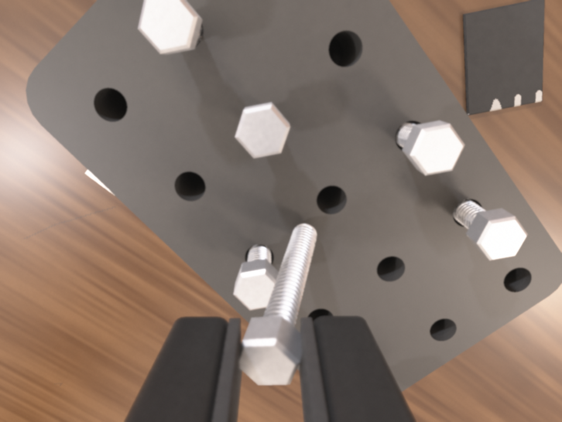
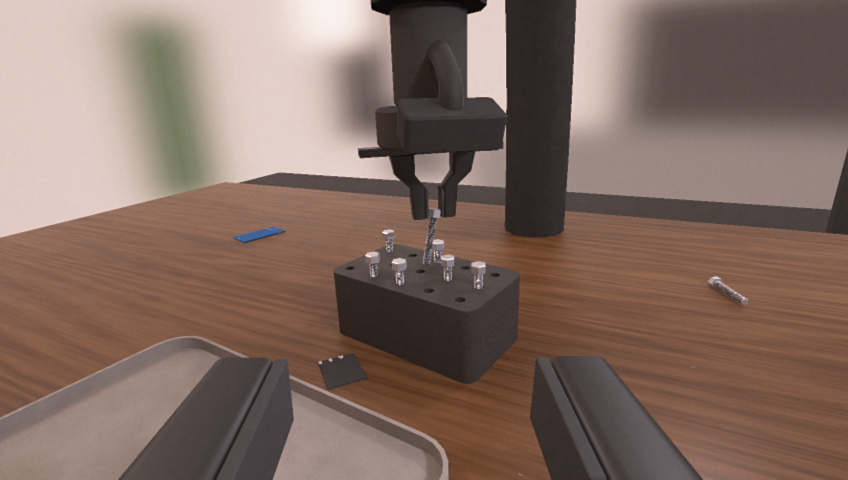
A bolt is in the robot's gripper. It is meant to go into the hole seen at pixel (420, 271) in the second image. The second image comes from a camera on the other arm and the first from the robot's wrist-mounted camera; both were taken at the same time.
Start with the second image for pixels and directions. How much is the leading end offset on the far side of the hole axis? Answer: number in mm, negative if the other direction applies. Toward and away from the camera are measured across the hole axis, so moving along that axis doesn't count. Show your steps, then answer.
The second image: leading end at (426, 263), hole at (420, 271)
The first image: leading end at (305, 233), hole at (331, 200)
Let g be the gap along the axis, d the offset away from the second image's camera, and s the offset to the right in the second image
s ≈ 4.8 mm
In the second image it looks 5.9 mm out along the axis: 0.92 g + 0.39 d = 5.9
In the first image it looks -9.3 mm across the axis (right is positive): -0.61 d - 0.79 s = -9.3
Solving: g = 2.6 mm, d = 9.0 mm
Final answer: 9.0

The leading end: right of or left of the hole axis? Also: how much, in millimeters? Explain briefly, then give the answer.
Leading end at (426, 263), hole at (420, 271)
Gap along the axis ≈ 2.6 mm
Pushed straight in, it lands at (426, 266)
Its miss has a component of 6.3 px right
Scale that way ≈ 1.32 px/mm
Offset = 6.3 / 1.32 = 4.8 mm
Final answer: 4.8 mm right

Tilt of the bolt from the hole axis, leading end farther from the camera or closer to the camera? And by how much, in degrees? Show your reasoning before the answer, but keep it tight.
If it were straight, the bolt would be seen about 68° from end-on
It's seen about 78° from end-on
Its rear end leans 78 - 68 = 10° farther from the camera, so its leading end points closer to the camera
Final answer: 10° closer

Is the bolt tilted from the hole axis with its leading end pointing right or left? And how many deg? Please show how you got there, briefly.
Leading end at (426, 263)
30 mm back along its center line: (432, 225)
If it were straight, that would be at (424, 226)
The difference has a component of 7.5 px right
At about 1.33 px/mm, that's 7.5 / 1.33 = 5.6 mm
Its rear end leans asin(5.6 / 30) = 11° that way, so its leading end points left
Final answer: 11° left

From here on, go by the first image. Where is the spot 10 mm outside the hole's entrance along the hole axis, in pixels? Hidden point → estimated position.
(337, 213)

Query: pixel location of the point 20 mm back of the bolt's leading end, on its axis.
(290, 281)

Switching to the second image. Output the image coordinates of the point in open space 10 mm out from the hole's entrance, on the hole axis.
(419, 259)

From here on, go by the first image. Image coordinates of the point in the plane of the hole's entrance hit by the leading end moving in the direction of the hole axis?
(304, 229)

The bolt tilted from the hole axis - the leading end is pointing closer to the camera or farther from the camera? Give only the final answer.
Closer

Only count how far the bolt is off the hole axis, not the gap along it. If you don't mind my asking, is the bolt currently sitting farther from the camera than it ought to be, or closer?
farther

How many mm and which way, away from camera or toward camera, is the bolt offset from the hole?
5.4 mm away from the camera.

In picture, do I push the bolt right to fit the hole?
Yes

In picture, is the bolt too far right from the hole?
No
